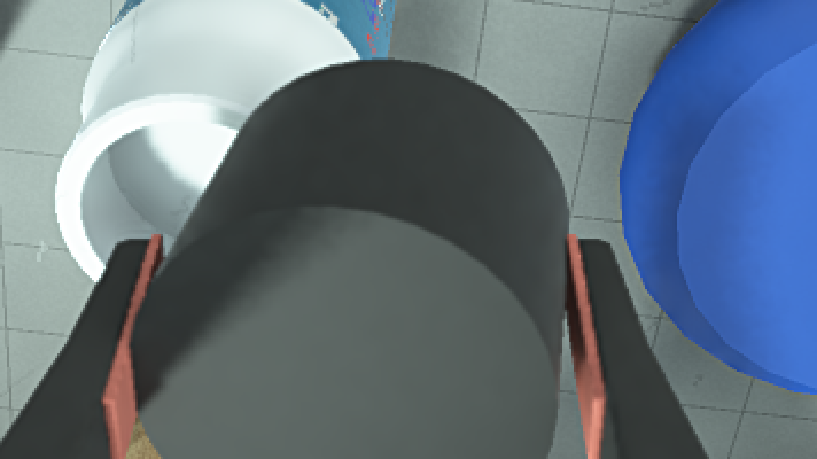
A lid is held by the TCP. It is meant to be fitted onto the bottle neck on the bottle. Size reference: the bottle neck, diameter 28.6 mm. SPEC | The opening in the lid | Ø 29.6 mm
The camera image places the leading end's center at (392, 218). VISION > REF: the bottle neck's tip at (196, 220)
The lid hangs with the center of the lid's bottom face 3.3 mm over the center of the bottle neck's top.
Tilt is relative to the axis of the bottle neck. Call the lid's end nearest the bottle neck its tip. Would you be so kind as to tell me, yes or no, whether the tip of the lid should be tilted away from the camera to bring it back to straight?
No

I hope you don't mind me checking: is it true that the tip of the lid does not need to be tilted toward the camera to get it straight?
No

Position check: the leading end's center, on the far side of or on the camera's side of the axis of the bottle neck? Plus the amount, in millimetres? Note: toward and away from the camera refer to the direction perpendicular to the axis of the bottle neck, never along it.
camera's side, 7.7 mm
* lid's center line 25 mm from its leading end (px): (344, 379)
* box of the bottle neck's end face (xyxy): [59, 103, 331, 326]
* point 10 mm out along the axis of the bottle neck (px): (174, 281)
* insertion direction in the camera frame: [0.03, -0.49, 0.87]
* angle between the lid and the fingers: 8.9 degrees
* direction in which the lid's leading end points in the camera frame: [0.12, -0.42, 0.90]
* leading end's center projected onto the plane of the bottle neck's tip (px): (395, 199)
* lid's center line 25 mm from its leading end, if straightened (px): (372, 396)
